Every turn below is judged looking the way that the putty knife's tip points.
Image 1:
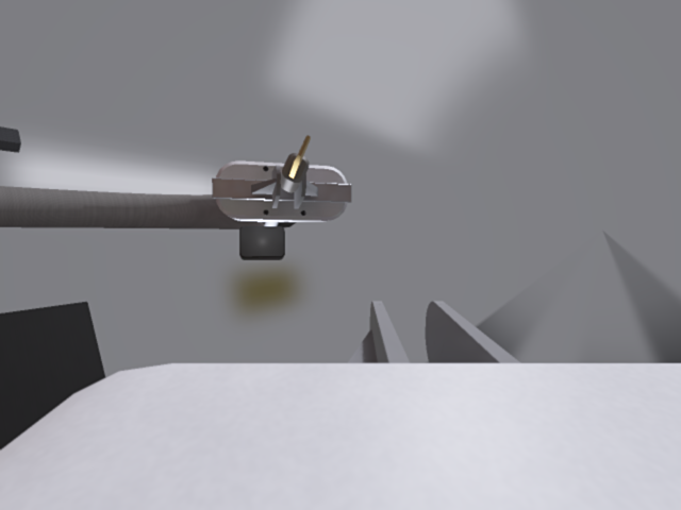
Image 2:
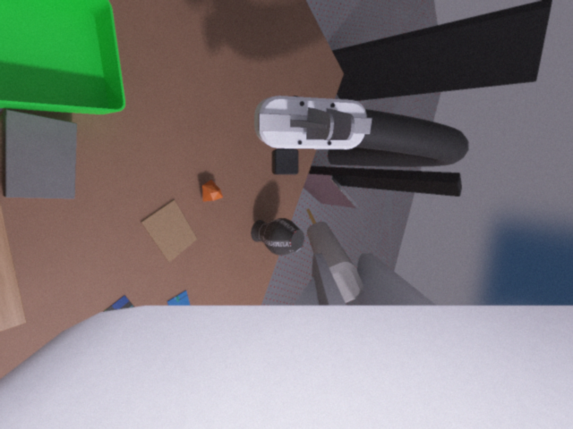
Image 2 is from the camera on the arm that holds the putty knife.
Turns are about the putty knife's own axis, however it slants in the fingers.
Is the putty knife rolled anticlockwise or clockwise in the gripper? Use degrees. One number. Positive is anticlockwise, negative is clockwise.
25
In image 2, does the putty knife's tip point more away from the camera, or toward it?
away
